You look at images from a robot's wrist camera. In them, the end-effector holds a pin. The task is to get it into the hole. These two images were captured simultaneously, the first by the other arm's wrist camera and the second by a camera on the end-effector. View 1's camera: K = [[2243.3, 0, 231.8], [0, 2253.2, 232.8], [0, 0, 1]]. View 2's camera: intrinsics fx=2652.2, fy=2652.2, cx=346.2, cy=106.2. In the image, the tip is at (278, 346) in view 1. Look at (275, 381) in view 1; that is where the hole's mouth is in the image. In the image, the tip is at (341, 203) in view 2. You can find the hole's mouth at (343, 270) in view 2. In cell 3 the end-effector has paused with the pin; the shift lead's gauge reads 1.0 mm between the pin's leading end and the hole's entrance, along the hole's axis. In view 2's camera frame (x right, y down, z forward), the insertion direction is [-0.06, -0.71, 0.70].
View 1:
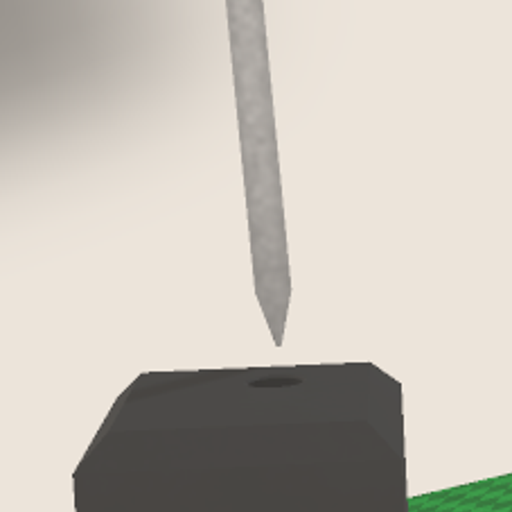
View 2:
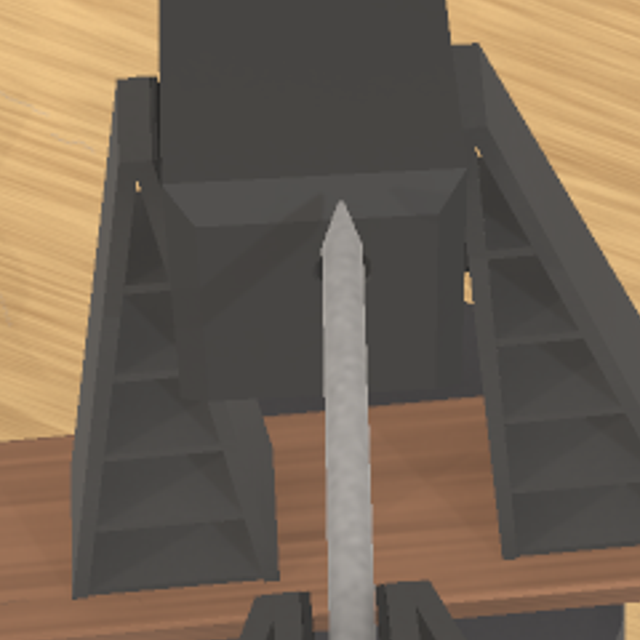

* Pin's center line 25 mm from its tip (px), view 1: (245, 11)
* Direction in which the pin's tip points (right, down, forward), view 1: [0.10, 0.99, 0.13]
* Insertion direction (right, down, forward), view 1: [0.06, 0.99, 0.14]
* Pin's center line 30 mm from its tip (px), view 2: (350, 566)
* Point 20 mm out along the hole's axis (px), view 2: (361, 498)
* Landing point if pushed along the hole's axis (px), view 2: (340, 192)
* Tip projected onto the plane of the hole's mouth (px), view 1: (279, 358)
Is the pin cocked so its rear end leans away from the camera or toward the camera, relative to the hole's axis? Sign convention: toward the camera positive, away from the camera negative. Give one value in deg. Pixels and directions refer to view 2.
0
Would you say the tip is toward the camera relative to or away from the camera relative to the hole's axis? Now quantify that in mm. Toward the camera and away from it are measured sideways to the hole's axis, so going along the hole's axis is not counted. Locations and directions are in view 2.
Toward, 8.1 mm
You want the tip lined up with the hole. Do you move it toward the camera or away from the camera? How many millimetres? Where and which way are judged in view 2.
Away, 8.1 mm
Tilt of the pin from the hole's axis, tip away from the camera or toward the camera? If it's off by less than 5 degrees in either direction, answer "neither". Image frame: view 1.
neither
